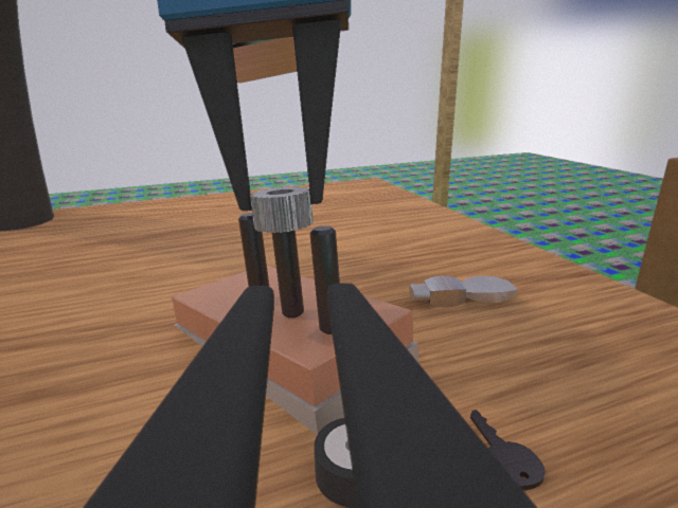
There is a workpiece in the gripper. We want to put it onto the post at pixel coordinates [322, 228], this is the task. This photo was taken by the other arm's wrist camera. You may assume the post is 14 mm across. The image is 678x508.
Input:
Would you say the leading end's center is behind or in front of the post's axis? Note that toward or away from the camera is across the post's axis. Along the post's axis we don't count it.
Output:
behind

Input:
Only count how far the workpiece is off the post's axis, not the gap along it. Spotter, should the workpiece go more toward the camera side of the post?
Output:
Yes

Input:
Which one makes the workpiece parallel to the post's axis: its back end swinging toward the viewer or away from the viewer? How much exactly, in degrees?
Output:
0°

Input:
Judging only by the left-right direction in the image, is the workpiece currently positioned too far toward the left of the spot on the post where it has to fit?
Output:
Yes

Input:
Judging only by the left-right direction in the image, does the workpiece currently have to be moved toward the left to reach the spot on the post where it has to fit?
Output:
No
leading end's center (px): (284, 225)
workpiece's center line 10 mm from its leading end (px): (281, 206)
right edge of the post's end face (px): (331, 227)
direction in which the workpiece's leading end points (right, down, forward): [0.08, 0.95, 0.31]
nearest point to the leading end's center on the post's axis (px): (322, 223)
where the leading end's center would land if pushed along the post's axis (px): (284, 229)
